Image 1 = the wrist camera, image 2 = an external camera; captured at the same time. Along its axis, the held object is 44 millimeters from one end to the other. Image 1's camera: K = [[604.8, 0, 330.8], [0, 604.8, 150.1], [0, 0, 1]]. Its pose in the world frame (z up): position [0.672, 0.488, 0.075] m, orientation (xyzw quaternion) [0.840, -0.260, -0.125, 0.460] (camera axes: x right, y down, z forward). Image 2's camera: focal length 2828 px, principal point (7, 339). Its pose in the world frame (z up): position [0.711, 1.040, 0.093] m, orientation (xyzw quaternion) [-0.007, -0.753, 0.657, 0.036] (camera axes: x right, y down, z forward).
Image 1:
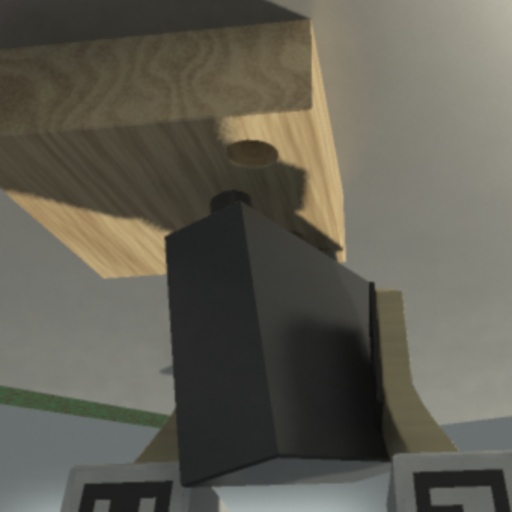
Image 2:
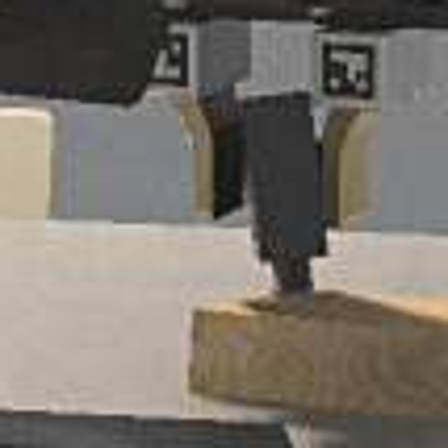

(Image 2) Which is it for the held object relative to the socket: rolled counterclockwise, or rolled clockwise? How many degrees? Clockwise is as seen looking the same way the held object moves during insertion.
counterclockwise, 21°
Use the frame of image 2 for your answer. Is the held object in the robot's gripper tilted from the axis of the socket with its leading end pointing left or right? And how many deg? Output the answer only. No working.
right, 10°
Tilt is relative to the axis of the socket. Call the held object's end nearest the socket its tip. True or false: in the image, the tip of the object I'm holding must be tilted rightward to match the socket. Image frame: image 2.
False
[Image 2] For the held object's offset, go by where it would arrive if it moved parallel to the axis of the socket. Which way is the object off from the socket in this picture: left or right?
right
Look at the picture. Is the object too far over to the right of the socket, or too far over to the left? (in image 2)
right
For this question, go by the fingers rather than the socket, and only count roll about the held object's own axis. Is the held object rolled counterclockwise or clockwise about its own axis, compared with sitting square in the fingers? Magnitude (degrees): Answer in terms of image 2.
counterclockwise, 25°
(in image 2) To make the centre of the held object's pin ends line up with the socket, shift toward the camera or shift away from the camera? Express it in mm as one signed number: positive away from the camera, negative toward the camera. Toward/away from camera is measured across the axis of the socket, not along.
-6.9
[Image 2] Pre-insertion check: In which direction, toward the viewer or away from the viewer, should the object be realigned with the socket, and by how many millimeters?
Toward the viewer, 6.9 mm
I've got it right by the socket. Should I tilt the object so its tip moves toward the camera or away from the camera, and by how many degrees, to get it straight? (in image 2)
Tip away from the camera, 3°
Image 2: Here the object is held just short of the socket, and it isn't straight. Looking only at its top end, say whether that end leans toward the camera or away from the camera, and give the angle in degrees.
Away from the camera, 3°
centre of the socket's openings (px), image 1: (271, 202)
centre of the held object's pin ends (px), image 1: (279, 230)
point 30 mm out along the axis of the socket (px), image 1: (266, 362)
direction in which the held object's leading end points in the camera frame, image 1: [-0.21, -0.81, 0.55]
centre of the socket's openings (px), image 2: (285, 301)
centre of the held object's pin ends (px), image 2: (293, 287)
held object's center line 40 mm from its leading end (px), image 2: (273, 115)
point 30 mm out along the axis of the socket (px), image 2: (292, 170)
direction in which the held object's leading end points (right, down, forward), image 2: [0.12, 0.99, 0.06]
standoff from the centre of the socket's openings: 2.5 mm
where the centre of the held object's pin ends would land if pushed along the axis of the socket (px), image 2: (293, 298)
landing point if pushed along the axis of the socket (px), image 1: (280, 218)
